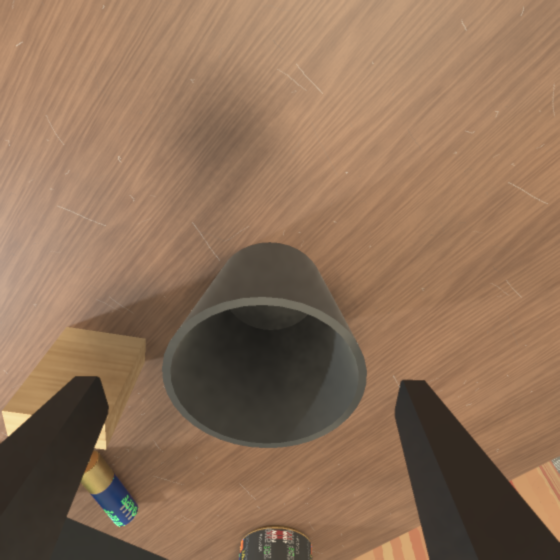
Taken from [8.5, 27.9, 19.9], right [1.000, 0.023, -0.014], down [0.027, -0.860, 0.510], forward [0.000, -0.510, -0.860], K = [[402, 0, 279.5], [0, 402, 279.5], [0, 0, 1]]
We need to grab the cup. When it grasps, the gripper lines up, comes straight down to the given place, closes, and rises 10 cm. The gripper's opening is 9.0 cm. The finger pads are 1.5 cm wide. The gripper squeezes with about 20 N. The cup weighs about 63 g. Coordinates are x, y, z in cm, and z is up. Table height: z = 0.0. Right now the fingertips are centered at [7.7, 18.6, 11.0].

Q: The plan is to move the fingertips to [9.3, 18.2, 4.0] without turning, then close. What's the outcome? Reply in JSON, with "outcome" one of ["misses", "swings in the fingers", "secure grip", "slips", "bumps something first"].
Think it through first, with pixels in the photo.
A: Open fingertips: [198, 284] and [393, 286]
Their height above the table: 4.0 cm
Way in: a finger hits the cup at [171, 340].
Answer: {"outcome": "bumps something first"}
